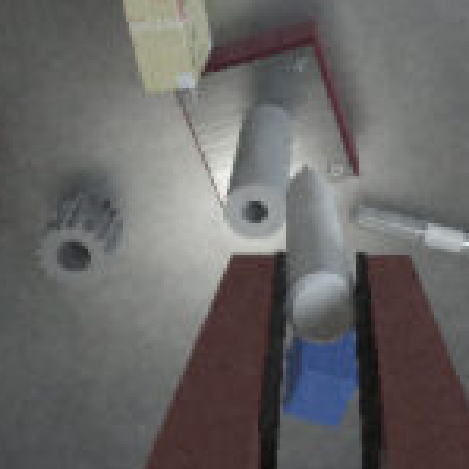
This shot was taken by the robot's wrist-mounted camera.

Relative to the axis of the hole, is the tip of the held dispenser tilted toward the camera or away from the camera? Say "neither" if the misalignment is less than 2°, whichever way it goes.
Away
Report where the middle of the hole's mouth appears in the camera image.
[254, 212]
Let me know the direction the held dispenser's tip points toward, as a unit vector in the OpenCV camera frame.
[-0.02, -0.09, 1.00]
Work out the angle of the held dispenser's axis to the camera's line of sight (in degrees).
10°
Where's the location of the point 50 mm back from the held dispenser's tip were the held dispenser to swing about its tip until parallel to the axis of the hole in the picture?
[301, 273]
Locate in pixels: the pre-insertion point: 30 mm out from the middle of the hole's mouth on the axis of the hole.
[245, 273]
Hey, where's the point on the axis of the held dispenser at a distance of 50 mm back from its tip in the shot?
[310, 208]
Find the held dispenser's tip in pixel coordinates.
[305, 166]
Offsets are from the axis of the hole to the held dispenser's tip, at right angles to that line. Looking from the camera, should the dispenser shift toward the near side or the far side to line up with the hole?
Far side
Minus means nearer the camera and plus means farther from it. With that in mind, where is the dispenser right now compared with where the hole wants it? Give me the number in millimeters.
-18 mm
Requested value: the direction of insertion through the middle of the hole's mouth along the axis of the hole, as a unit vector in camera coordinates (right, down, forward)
[0.01, -0.38, 0.92]
